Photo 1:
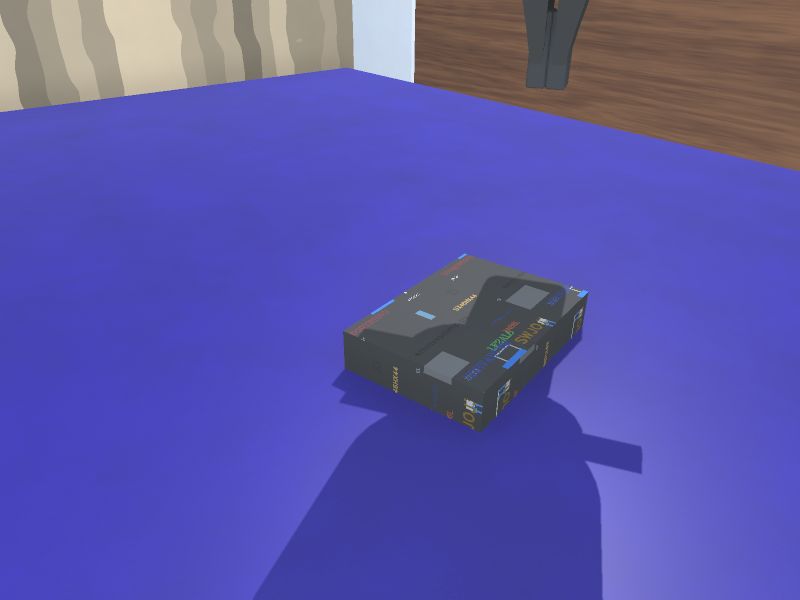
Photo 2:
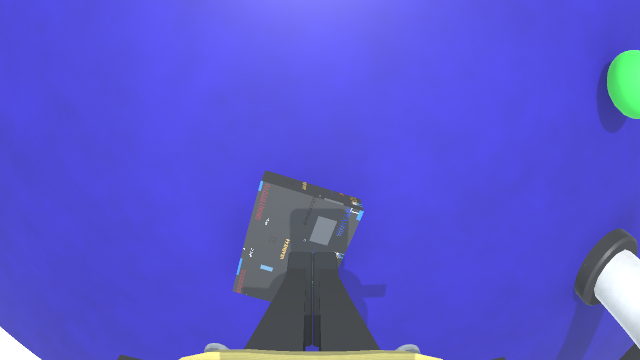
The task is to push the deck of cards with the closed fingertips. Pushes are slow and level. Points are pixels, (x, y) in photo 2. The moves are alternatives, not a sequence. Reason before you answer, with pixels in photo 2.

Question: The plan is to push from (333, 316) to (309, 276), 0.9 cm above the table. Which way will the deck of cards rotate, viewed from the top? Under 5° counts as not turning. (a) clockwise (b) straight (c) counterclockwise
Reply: Center of mass: (292, 248)
The line of the push goes through the center of mass.
The fingertip meets that side 48° from head-on, so it slides along it, and the force ends up left of the center of mass.
That turns it clockwise.
Answer: a

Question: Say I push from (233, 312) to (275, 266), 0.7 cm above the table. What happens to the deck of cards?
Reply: Center of mass: (292, 248)
The line of the push goes through the center of mass.
That leaves almost no lever to turn it.
Answer: It slides along with almost no turn.
